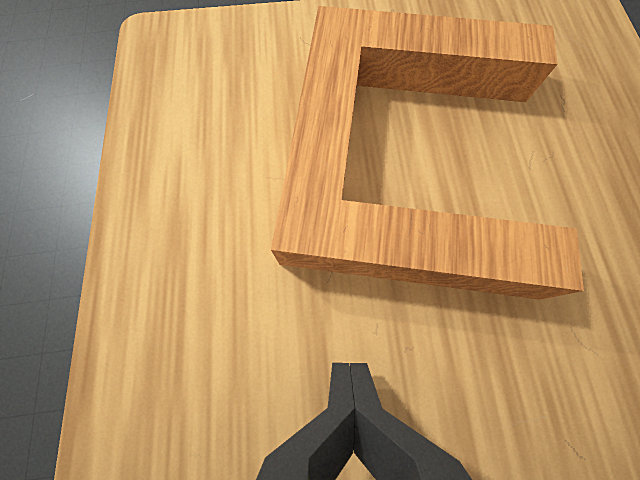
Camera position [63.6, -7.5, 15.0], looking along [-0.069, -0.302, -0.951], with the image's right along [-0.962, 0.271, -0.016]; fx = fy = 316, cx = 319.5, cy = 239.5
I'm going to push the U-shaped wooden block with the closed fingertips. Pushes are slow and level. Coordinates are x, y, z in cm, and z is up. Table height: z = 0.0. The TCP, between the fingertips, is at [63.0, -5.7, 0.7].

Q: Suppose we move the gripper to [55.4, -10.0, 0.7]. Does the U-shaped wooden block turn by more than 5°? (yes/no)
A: yes

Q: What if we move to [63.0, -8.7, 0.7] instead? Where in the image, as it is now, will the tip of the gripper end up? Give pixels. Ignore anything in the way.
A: [328, 311]
